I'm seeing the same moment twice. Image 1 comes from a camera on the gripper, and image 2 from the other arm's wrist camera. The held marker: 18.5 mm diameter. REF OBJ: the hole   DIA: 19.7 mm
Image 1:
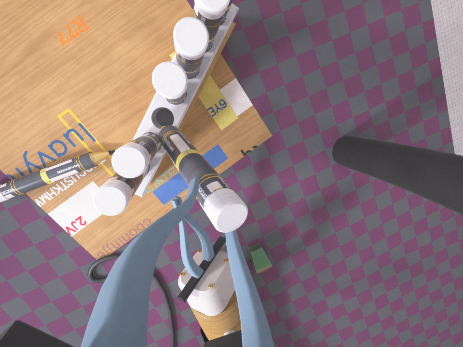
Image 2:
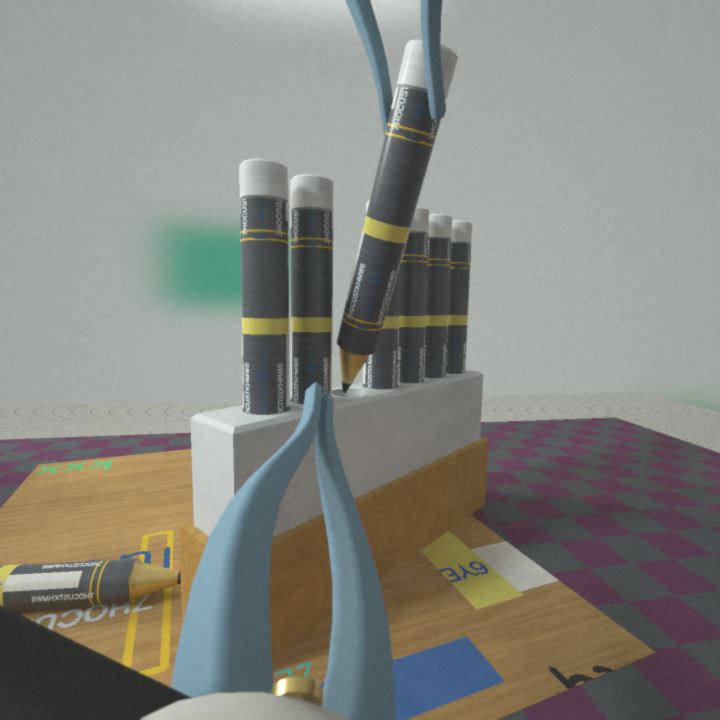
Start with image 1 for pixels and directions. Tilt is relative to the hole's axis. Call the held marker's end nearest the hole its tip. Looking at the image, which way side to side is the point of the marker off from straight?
Left

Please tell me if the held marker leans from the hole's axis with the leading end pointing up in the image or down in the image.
Up

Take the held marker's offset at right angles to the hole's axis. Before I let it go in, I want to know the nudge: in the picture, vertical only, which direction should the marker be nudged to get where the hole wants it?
Up
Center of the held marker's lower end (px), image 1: (162,126)
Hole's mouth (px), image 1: (162,118)
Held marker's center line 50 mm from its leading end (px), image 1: (178,147)
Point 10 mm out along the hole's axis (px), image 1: (161,118)
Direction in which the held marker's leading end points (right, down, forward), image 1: [-0.46, -0.46, 0.76]
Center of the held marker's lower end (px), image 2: (344,391)
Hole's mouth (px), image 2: (348,392)
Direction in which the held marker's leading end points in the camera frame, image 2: [-0.23, 0.87, 0.44]
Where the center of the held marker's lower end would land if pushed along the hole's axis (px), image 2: (344,395)
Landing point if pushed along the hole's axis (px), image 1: (162,126)

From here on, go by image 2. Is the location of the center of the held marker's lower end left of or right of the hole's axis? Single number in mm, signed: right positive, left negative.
-2.3

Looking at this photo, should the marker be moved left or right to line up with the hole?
It should be moved right.

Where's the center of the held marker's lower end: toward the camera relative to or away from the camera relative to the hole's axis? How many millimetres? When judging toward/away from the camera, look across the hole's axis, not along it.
Toward, 6.7 mm

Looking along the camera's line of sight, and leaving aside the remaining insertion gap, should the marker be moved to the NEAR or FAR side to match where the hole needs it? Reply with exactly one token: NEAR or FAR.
FAR
